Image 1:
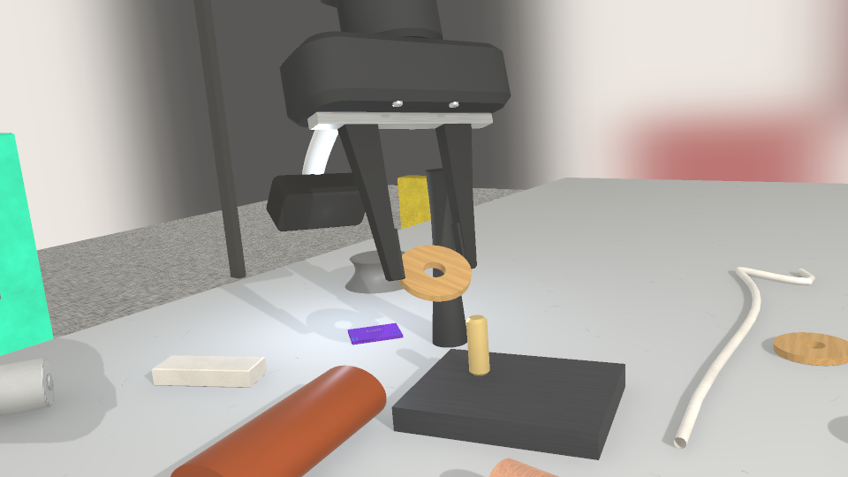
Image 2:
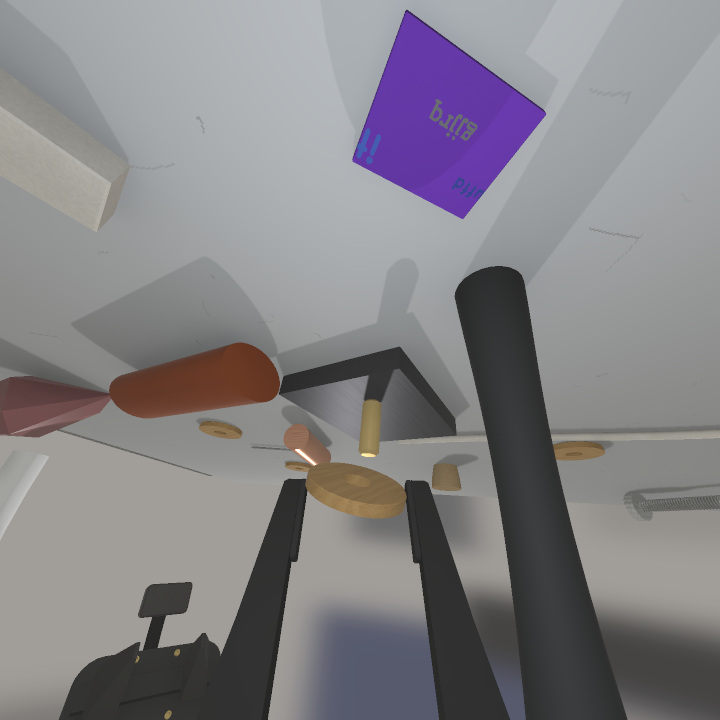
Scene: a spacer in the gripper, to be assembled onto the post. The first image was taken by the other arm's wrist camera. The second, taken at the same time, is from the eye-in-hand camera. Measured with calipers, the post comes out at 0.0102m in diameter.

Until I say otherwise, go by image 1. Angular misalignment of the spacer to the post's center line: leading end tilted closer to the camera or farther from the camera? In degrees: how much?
farther, 27.7°

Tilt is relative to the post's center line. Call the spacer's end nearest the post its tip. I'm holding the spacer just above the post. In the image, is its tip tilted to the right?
No

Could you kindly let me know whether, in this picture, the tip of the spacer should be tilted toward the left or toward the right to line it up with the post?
The tip should be tilted toward the right.

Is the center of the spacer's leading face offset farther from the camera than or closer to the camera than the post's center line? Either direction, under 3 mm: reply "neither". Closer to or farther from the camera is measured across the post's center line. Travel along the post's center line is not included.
farther

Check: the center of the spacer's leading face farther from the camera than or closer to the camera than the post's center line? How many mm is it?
farther, 20.2 mm
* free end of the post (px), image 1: (476, 317)
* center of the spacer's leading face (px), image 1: (433, 275)
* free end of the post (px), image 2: (368, 455)
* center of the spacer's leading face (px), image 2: (357, 480)
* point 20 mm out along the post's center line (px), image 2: (365, 499)
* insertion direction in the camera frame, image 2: [0.10, -0.85, 0.52]
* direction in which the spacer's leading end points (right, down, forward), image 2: [0.22, -0.98, 0.05]
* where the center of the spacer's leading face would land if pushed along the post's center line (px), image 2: (361, 436)
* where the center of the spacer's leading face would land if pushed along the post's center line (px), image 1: (436, 307)

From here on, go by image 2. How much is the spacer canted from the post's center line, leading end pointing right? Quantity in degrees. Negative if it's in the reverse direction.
7.7

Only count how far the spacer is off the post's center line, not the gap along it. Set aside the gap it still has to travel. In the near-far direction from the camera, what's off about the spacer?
It's too near the camera.

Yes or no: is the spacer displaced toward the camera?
Yes

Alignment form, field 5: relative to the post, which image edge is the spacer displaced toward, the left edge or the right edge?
Left edge

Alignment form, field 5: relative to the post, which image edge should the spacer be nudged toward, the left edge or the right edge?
Right edge
